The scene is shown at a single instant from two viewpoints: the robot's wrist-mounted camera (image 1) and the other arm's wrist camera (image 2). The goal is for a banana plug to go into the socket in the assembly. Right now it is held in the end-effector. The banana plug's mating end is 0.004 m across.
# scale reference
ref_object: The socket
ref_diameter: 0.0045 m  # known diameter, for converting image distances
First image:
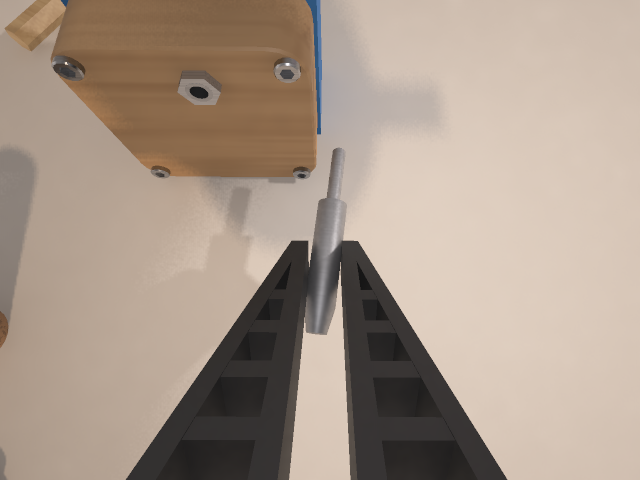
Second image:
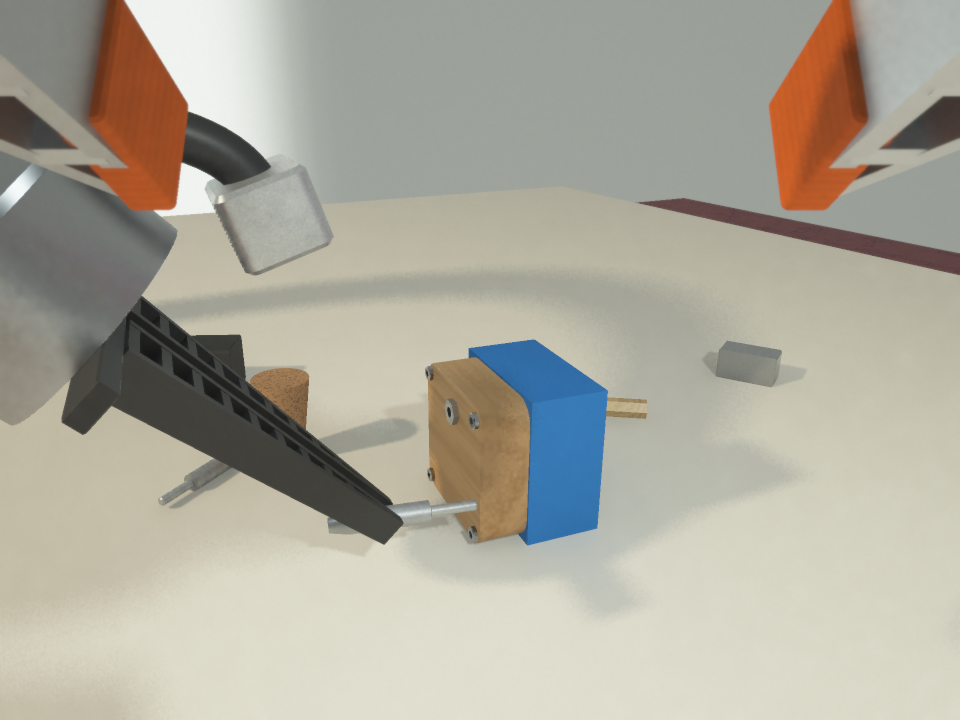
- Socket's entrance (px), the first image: x=199, y=92
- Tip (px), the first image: x=339, y=150
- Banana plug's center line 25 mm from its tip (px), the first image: x=329, y=226
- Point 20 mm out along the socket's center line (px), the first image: x=188, y=163
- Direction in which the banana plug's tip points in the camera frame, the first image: [0.12, -0.94, 0.32]
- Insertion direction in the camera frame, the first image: [0.00, -0.95, 0.32]
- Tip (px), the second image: x=476, y=504
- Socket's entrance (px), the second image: x=449, y=412
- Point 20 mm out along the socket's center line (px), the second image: x=401, y=420
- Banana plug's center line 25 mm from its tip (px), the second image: x=410, y=514
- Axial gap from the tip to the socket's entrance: 0.0025 m
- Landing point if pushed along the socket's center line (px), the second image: x=482, y=503
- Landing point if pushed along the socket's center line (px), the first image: x=339, y=143
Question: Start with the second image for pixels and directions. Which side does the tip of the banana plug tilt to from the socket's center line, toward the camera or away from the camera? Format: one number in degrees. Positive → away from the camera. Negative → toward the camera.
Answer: -5
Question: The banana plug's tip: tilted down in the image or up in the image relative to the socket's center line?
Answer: Down
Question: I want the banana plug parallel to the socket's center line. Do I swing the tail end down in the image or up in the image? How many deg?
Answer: 4° down
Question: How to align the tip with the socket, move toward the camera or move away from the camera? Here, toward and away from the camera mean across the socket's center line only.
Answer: Away
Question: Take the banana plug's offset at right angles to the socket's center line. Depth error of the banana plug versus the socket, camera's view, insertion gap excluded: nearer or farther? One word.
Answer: nearer
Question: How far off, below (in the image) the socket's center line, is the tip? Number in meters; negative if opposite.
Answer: 0.0369
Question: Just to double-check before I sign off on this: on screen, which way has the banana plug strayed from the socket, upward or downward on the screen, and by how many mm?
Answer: Downward, 36.9 mm
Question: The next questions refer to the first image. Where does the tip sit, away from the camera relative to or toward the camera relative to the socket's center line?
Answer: Away
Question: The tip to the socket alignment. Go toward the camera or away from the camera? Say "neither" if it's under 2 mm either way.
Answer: Toward
